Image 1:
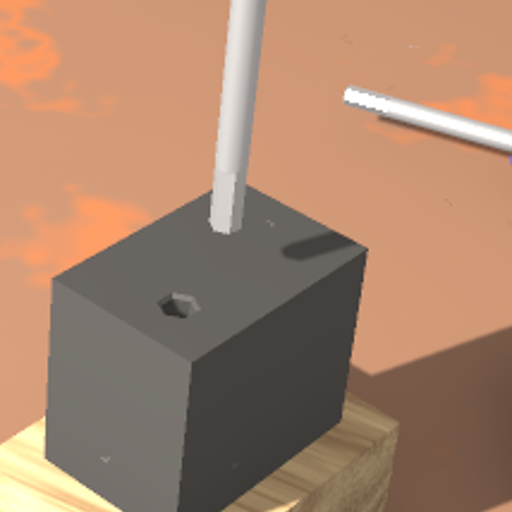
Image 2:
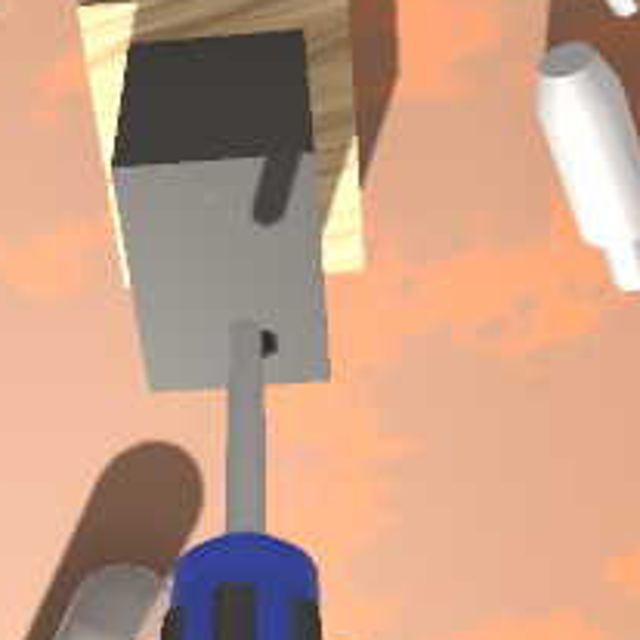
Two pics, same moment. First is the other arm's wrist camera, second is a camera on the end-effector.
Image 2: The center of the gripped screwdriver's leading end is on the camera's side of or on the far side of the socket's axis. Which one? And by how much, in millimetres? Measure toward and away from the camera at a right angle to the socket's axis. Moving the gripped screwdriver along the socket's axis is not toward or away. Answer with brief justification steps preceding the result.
Image 2: tip at (246, 328), socket at (259, 343)
Image 1: tip at (225, 226), socket at (178, 305)
Let g be the gap along the axis, d the offset away from image 2's camera, and s the offset to the right in image 2
s ≈ -1.7 mm
In image 2 it looks -2.0 mm out along the axis: 0.66 g + 0.75 d + 0.01 s = -2.0
In image 1 it looks 11.2 mm out along the axis: 0.81 g - 0.43 d - 0.4 s = 11.2
Solving: g = 7.9 mm, d = -9.6 mm
=> camera's side, 9.6 mm
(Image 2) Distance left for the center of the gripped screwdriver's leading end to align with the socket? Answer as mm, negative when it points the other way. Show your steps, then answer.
Tip at (246, 328), socket at (259, 343)
Gap along the axis ≈ 7.9 mm
Pushed straight in, it lands at (246, 289)
Its miss has a component of 12.8 px left
Scale that way ≈ 7.53 px/mm
Offset = 12.8 / 7.53 = 1.7 mm
=> -1.7
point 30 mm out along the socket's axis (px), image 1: (196, 112)
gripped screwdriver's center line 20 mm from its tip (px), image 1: (238, 98)
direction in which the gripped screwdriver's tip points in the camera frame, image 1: [-0.09, 0.85, 0.51]
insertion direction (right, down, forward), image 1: [-0.09, 0.85, 0.52]
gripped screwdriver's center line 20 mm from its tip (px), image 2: (246, 439)
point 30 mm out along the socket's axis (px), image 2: (261, 507)
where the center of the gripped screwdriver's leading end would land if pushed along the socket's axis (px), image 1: (220, 274)
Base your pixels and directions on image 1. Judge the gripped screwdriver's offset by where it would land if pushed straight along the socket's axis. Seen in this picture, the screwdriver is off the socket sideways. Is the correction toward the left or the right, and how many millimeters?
Toward the left, 5.2 mm
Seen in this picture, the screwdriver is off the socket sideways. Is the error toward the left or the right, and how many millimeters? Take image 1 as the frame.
Toward the right, 5.2 mm
